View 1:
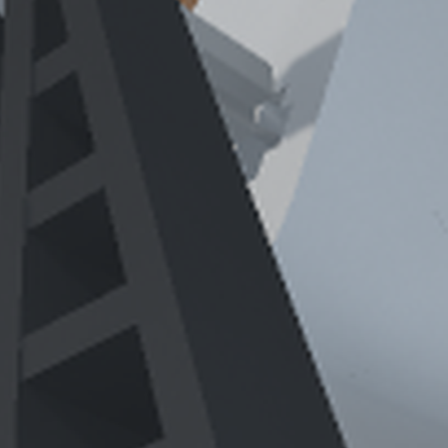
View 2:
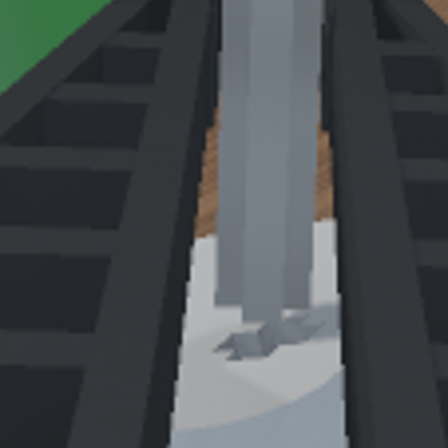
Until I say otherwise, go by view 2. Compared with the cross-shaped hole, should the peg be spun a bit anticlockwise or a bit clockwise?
clockwise
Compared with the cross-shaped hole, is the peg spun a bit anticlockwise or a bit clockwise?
anticlockwise
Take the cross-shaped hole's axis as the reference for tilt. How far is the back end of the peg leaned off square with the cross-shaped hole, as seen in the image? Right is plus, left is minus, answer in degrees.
14.2°
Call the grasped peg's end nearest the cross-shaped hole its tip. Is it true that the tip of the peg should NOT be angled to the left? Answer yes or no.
yes
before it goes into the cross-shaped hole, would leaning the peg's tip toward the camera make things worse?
no
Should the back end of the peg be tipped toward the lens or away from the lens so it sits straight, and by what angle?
Away from the lens, 14.4°
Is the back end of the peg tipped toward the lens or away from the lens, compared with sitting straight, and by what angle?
Toward the lens, 14.4°
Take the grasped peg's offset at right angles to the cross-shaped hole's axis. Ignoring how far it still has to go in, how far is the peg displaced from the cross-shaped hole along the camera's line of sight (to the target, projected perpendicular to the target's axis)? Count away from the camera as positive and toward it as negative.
+3 mm
